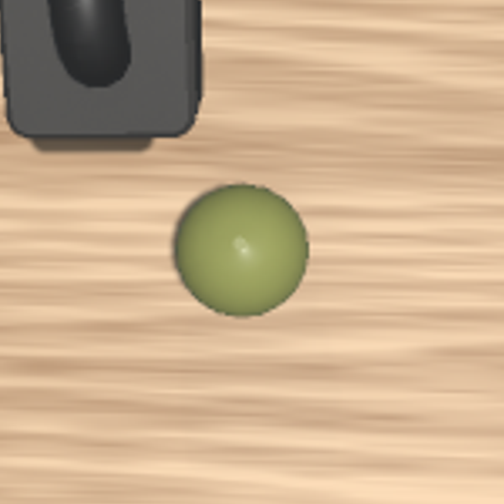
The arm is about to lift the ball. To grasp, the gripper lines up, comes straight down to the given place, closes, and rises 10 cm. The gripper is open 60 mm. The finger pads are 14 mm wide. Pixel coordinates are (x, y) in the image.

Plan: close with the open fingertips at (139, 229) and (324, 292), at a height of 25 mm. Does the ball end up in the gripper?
Yes.
